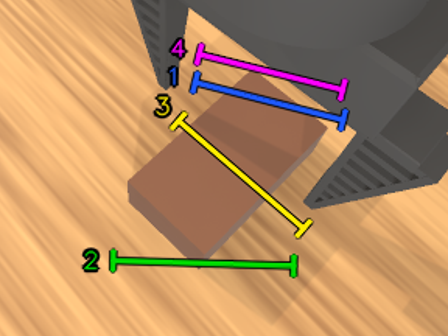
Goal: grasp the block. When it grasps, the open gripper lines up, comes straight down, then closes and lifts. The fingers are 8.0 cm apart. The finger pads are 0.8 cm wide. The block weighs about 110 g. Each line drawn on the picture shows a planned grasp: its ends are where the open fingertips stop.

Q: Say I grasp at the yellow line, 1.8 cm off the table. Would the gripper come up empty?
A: No
